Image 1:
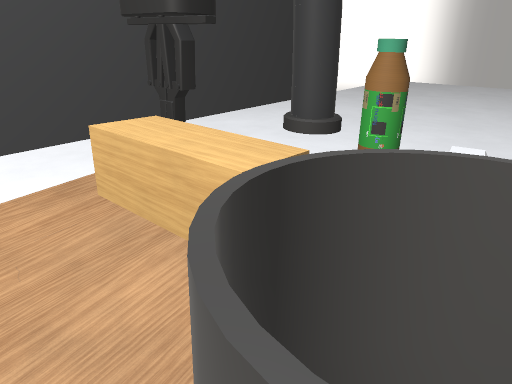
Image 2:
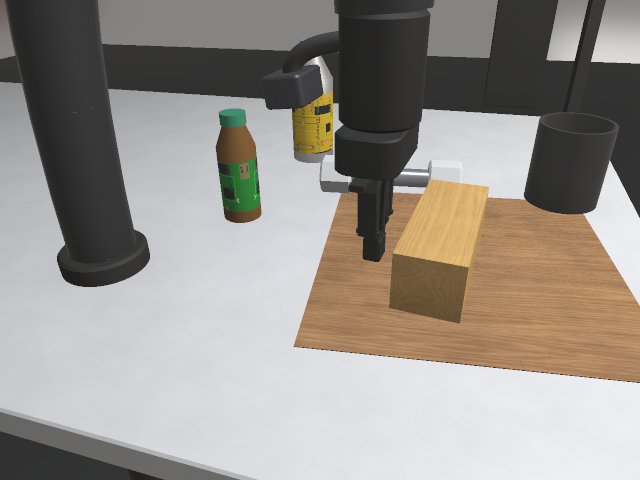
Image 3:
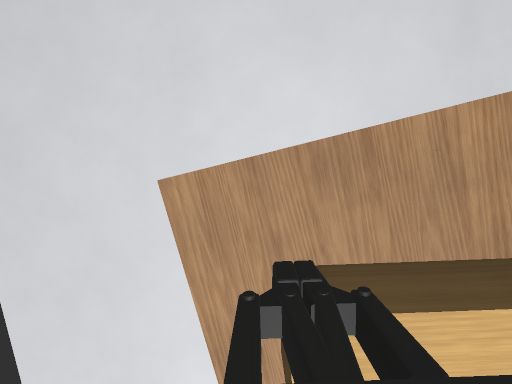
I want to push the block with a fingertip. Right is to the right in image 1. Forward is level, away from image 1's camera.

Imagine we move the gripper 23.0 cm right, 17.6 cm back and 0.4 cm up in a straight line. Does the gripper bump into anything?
No
